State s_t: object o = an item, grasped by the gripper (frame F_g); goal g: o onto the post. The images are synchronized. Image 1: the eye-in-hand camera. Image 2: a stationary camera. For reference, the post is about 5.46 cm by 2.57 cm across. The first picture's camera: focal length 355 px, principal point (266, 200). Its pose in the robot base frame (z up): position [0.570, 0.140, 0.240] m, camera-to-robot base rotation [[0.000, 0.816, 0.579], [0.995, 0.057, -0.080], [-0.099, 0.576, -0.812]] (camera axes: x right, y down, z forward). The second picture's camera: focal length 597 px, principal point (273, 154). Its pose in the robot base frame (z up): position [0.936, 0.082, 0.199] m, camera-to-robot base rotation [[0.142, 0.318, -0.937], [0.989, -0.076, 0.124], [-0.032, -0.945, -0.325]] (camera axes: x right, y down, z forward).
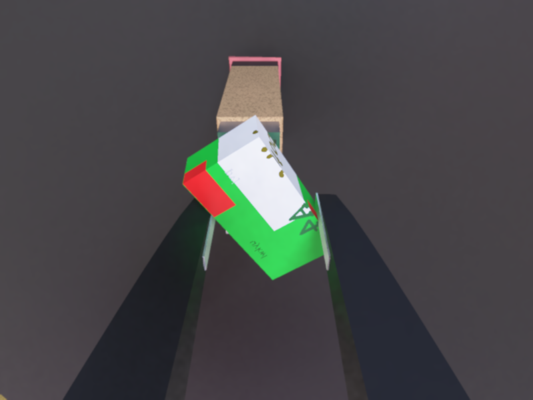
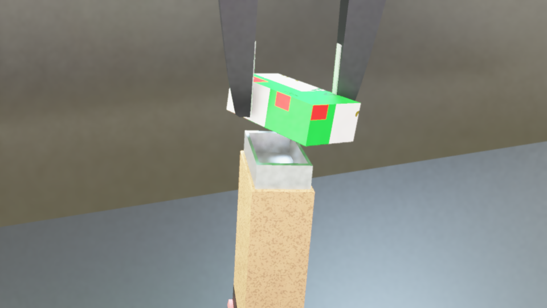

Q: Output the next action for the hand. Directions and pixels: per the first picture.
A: Swing the item's back end 5 deg to the left, pivoting on its leading end. Turn it 32 deg clockwise, as seen from its back end. Shift the item 5.5 mm to the left and 5.3 mm further from the camera. Then slide it straight on.
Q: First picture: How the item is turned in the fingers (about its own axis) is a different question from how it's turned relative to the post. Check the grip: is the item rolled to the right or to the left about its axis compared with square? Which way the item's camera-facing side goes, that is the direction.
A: left
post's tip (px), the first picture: (250, 188)
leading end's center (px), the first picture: (262, 191)
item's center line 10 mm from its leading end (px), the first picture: (264, 204)
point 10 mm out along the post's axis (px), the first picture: (249, 200)
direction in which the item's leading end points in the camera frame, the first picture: [-0.09, -0.58, 0.81]
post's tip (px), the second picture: (276, 146)
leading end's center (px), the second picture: (287, 125)
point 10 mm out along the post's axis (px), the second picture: (277, 127)
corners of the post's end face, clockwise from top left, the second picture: (244, 130), (292, 131), (312, 165), (256, 165)
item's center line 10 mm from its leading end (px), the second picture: (290, 105)
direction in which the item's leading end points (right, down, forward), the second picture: [-0.15, 0.94, 0.30]
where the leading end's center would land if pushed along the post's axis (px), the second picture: (286, 144)
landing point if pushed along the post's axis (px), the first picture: (263, 178)
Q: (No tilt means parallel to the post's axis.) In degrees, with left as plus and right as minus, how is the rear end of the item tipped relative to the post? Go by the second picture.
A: -5°
